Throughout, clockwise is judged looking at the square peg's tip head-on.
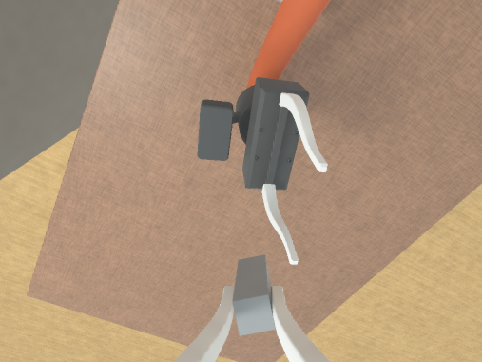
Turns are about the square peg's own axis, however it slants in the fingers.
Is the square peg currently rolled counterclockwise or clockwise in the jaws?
clockwise

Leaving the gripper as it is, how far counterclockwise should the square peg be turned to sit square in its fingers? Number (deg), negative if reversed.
11

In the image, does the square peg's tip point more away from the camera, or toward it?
away
